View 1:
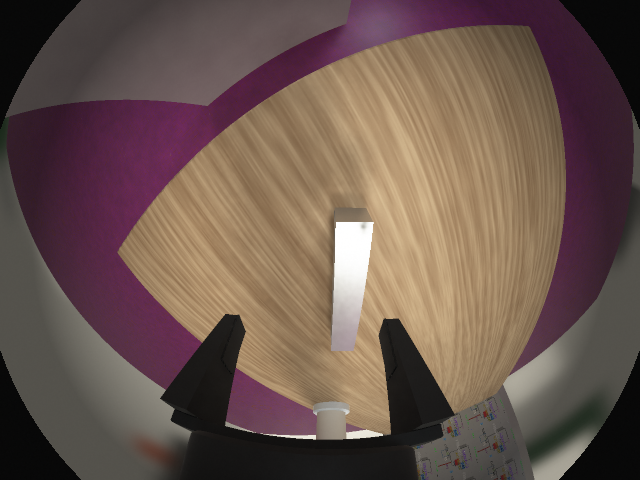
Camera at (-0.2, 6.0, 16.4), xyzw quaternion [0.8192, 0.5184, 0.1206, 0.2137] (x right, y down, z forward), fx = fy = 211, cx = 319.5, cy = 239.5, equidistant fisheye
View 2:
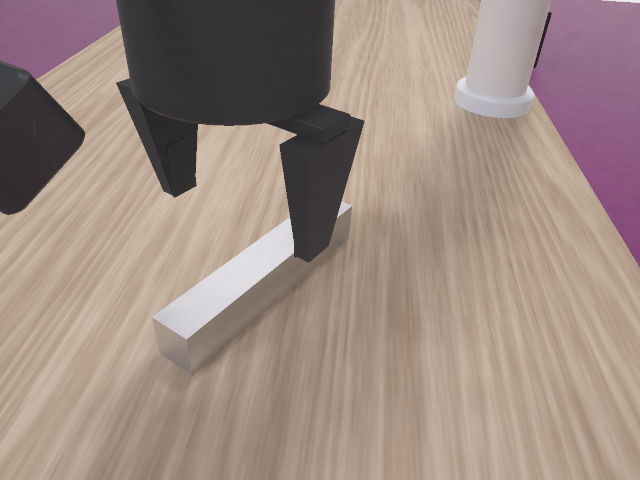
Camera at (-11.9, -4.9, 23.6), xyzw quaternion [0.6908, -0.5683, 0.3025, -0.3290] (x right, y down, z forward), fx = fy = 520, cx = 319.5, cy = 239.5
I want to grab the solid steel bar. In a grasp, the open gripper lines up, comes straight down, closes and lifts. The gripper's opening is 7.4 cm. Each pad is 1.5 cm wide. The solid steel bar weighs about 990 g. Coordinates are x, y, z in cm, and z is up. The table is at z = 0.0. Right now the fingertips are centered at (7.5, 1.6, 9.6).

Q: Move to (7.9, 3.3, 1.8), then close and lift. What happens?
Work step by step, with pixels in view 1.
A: Open fingertips: (292, 245) and (382, 246)
Their height above the table: 1.8 cm
Way in: clear.
The fingers overlap it by 1.2 cm from their tips.
Width at the pads: 2.7 cm
Once gripped, the pads press on it about 5° from head-on.
Weight: about 990 g
Center of mass: (346, 293), 5.5 cm horizontally from the middle of where it's gripped
That's more twist than the pads can resist.
Answer: It swings in the fingers, since they grip too far from its center of mass.
